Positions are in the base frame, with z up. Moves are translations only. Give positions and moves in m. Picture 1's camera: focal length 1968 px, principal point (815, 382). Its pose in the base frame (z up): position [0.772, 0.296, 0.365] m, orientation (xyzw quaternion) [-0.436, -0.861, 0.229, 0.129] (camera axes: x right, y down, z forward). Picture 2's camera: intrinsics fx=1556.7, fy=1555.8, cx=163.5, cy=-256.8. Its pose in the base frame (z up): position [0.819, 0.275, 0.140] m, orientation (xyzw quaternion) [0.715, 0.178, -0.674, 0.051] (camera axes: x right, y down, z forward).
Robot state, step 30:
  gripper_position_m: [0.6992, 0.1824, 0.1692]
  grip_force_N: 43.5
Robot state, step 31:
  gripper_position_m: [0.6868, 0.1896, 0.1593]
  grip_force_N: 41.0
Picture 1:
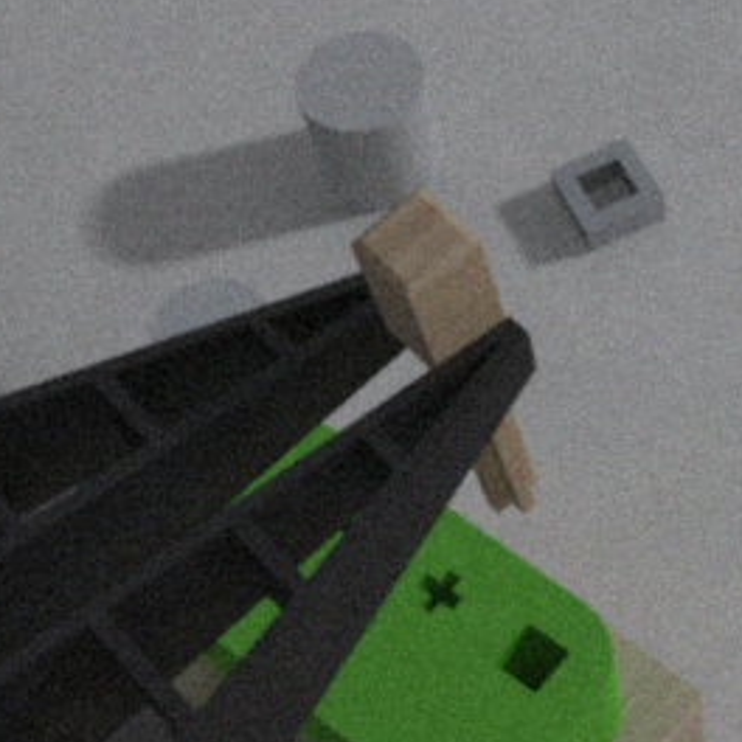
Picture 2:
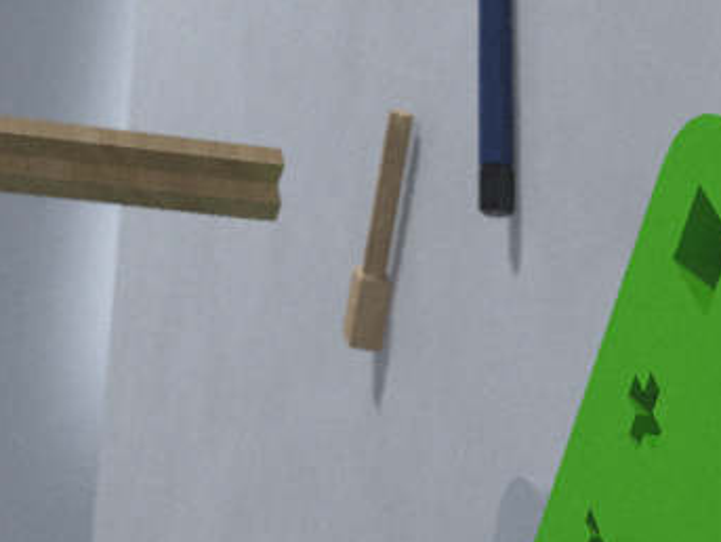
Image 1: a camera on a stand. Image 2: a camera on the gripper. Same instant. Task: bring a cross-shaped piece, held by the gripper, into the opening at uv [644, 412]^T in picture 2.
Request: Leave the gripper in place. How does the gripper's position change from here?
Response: [0.0000, 0.0000, 0.0000]

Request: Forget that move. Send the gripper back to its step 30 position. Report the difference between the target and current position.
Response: [0.0124, -0.0072, 0.0099]

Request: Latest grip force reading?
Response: 41.0 N
